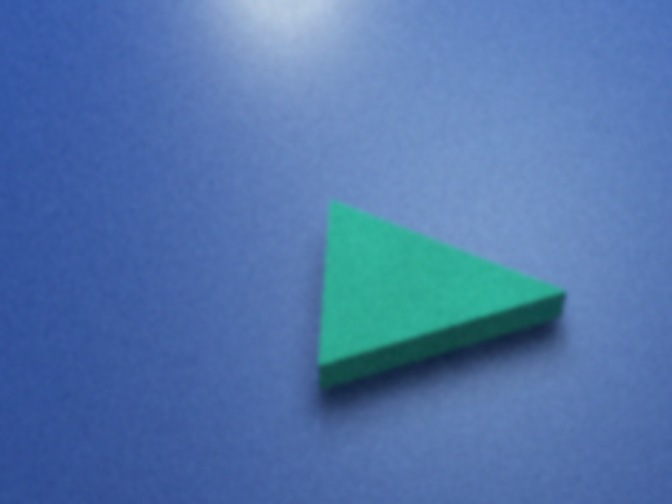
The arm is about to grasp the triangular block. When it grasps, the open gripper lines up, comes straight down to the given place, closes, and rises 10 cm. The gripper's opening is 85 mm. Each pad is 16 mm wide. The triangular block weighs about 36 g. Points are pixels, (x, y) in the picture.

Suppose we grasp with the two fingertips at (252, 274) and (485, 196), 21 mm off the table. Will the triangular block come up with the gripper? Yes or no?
No
